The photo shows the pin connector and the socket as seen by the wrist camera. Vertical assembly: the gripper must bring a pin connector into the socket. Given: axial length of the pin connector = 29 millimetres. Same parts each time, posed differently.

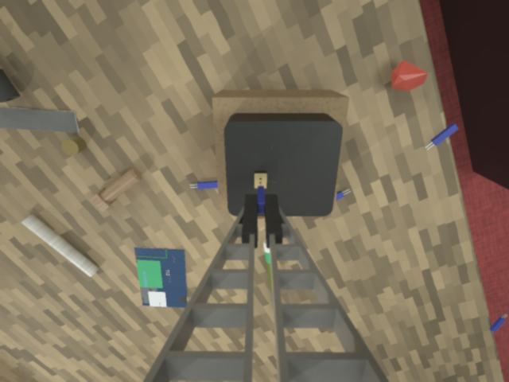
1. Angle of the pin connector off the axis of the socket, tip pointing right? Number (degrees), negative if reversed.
0.0
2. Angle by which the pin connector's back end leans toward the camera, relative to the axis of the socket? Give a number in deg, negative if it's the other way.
0.0
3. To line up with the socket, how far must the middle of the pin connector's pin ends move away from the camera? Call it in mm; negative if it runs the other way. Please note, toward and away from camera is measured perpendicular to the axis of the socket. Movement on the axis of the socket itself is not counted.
0.0
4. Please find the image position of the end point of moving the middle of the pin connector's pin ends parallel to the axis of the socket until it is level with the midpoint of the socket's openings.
(260, 180)

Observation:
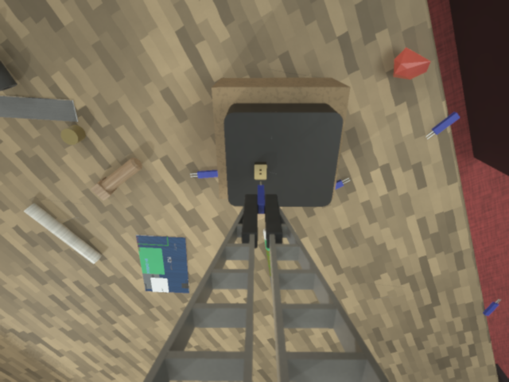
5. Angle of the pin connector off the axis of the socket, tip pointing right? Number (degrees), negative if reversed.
0.0
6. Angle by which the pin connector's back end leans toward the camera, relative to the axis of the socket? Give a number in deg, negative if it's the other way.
0.0
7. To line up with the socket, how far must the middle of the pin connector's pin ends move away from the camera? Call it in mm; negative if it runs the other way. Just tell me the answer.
-3.1
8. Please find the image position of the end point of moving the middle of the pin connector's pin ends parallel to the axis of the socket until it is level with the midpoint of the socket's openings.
(260, 176)

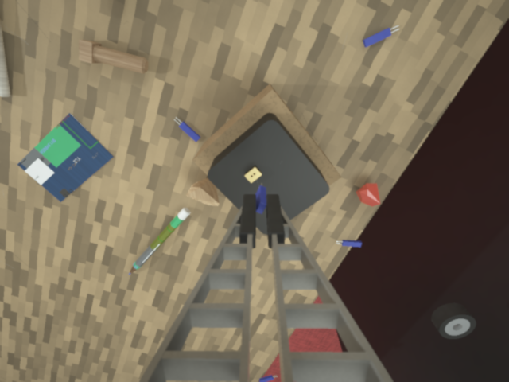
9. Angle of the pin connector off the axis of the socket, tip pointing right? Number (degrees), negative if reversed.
0.0
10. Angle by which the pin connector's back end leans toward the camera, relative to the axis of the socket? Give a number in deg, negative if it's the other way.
0.0
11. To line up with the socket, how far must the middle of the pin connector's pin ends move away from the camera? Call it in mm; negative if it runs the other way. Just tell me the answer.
5.2
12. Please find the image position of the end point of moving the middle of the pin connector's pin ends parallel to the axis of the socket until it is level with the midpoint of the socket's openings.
(260, 168)

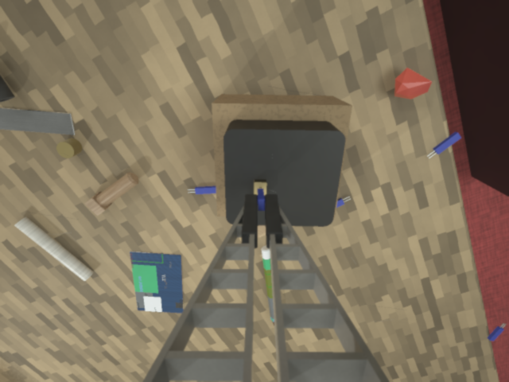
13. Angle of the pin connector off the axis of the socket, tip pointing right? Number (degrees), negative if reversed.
-0.8
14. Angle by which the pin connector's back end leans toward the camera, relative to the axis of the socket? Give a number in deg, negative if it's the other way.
9.4
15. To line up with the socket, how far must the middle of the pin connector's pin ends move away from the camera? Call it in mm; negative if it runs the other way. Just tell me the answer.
0.1
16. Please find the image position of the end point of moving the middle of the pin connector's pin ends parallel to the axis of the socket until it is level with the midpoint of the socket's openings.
(260, 189)

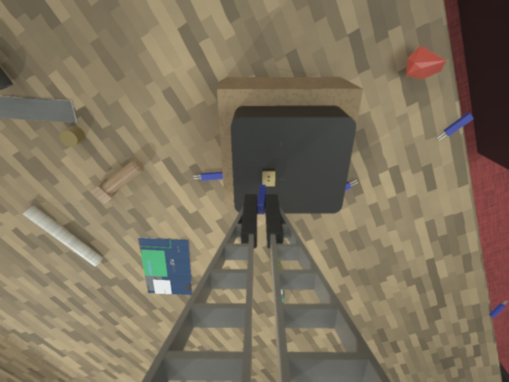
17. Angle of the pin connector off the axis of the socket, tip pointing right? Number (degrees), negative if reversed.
4.5
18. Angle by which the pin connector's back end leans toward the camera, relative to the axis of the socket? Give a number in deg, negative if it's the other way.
-0.2
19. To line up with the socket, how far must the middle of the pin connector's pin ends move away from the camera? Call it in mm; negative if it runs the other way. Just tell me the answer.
-1.7
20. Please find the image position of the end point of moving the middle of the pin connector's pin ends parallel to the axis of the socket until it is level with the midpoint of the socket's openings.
(263, 181)

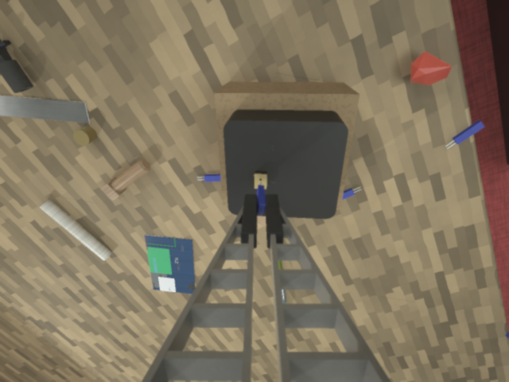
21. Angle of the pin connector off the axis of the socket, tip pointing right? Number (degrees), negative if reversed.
-5.7
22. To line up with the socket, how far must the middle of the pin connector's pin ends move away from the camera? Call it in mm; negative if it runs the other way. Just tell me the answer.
-0.1
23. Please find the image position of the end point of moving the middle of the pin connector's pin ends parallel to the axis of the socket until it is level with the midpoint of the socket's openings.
(260, 181)

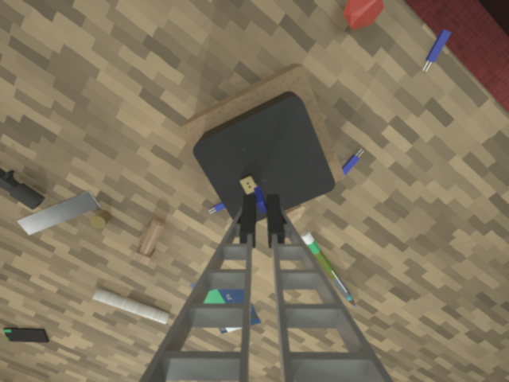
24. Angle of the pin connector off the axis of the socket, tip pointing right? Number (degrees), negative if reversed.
-5.4
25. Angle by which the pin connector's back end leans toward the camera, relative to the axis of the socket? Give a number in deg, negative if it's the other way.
2.2
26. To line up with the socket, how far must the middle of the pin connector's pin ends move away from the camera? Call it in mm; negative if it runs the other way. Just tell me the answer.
0.4
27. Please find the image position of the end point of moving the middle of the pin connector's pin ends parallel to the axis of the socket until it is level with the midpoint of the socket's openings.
(257, 184)

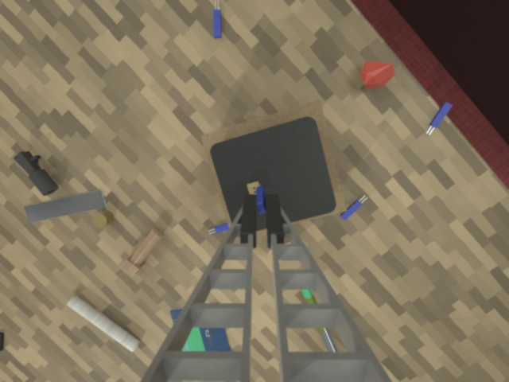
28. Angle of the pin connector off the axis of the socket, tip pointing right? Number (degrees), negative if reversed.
-4.1
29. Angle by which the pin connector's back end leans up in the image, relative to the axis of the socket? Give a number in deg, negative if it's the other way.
-14.8
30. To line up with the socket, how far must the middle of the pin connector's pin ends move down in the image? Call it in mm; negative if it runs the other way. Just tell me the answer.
5.1
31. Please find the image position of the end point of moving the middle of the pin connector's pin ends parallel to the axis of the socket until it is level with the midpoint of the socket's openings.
(261, 182)
